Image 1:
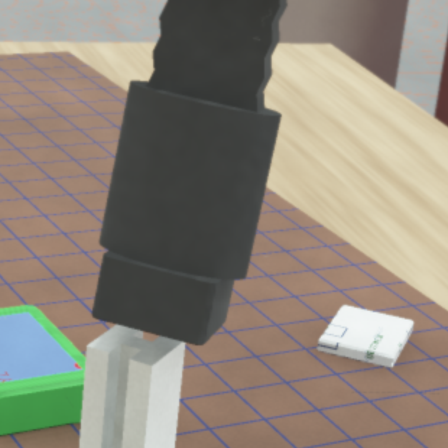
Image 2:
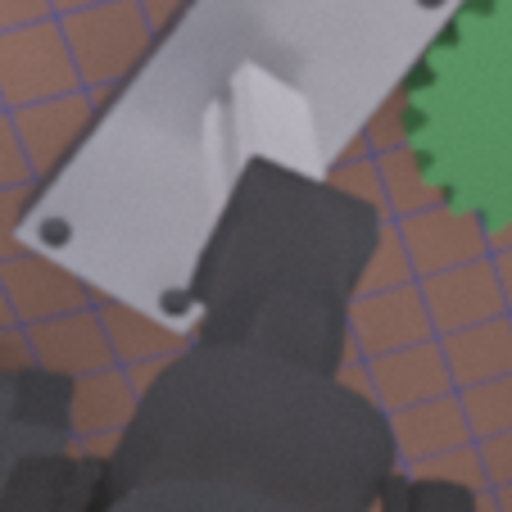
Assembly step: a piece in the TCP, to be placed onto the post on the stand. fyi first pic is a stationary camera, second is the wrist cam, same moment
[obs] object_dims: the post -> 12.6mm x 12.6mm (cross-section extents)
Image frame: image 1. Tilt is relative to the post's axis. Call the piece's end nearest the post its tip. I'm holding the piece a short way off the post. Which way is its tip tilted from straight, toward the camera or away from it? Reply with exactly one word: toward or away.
toward

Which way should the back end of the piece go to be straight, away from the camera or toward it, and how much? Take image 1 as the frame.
Toward the camera, 10 degrees.

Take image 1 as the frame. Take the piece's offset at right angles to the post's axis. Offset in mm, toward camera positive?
0.9 mm

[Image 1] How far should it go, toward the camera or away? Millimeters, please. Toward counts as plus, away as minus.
-0.9 mm

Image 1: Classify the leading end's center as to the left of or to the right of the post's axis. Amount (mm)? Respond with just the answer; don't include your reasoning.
Right, 3.6 mm

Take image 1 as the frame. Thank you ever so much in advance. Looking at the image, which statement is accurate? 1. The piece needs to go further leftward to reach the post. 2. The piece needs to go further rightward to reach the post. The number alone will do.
1

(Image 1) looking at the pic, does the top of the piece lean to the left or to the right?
right

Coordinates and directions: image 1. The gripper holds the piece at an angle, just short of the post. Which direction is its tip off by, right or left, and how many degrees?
Left, 6 degrees

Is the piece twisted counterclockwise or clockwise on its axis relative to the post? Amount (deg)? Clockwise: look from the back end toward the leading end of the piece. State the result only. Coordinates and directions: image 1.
Counterclockwise, 12°

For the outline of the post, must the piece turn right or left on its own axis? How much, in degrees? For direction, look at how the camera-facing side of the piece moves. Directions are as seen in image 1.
Left, 12°
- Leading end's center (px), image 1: (159, 319)
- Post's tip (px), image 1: (136, 342)
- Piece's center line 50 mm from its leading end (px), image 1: (220, 27)
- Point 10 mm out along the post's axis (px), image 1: (141, 289)
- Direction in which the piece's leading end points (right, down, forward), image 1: [-0.20, 0.95, 0.24]
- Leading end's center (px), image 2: (287, 237)
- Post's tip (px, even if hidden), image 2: (273, 239)
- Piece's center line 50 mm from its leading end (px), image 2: (255, 413)
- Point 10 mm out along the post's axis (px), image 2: (278, 276)
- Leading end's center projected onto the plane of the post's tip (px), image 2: (284, 219)
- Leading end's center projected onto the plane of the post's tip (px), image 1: (157, 346)

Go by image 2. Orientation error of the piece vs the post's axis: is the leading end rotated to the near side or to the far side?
Far side
